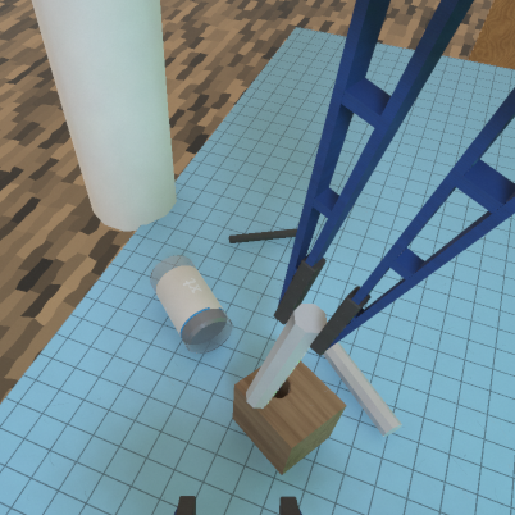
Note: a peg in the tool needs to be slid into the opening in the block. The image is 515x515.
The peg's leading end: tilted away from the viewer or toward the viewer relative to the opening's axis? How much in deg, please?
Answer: 4.3° away
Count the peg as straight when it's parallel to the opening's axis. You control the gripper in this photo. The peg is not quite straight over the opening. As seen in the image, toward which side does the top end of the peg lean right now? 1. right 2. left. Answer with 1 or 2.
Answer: 1
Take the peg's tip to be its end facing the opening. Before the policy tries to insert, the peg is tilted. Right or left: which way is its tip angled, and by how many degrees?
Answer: Left, 10.8 degrees
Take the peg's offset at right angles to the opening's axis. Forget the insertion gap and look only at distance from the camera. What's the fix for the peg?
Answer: Move it away from the camera.
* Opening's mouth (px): (277, 385)
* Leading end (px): (257, 397)
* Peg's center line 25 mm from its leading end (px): (269, 379)
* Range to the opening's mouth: 25.0 cm
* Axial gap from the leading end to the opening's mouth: 1.5 mm
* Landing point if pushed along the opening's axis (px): (257, 398)
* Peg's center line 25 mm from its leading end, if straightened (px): (261, 374)
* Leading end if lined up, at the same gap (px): (277, 384)
